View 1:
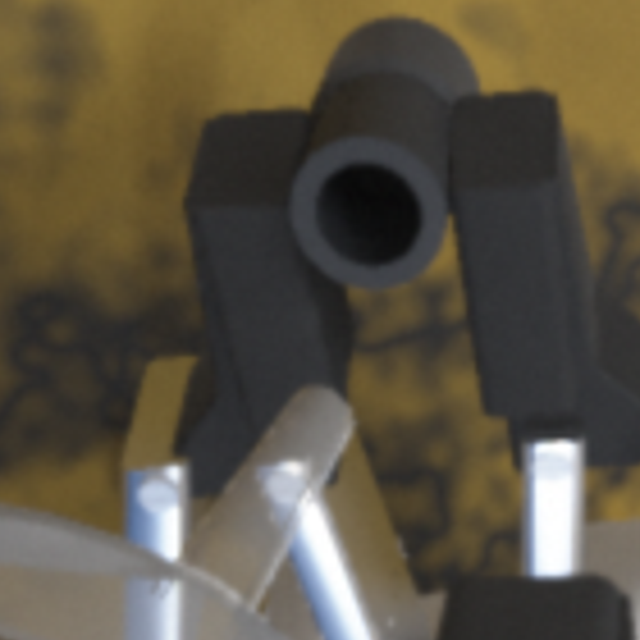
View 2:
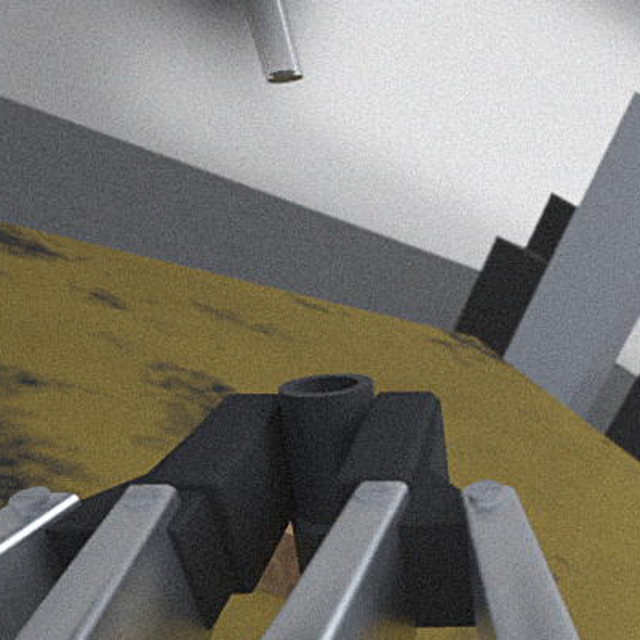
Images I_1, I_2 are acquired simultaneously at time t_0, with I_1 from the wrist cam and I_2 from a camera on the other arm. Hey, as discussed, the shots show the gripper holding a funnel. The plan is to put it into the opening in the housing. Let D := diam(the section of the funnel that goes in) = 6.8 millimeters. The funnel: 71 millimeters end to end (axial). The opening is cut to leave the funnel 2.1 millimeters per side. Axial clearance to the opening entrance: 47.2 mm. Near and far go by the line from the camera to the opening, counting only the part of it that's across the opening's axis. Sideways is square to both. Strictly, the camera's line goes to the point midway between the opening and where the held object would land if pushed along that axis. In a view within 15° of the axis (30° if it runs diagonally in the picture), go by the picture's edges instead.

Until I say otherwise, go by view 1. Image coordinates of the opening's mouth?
(368, 215)
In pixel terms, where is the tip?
(321, 416)
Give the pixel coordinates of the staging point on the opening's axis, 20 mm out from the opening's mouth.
(348, 286)
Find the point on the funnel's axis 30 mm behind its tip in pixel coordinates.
(206, 596)
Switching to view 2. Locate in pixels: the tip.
(285, 79)
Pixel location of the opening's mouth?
(326, 384)
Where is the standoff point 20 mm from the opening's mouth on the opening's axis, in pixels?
(310, 267)
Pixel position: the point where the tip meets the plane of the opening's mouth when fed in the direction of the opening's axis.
(327, 385)
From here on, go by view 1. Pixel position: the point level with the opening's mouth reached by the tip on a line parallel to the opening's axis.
(375, 224)
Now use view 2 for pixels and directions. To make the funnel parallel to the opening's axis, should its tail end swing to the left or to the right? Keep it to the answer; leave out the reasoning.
Right
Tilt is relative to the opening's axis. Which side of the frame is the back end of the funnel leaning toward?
Left
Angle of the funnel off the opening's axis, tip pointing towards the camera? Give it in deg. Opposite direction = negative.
3
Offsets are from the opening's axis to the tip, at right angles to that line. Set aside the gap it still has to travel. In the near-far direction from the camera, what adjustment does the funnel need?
Move it farther from the camera.
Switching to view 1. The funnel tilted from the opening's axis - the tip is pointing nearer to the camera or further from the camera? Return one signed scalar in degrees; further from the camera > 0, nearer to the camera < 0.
-3
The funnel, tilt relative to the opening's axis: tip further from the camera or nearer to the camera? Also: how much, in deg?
Nearer, 3°
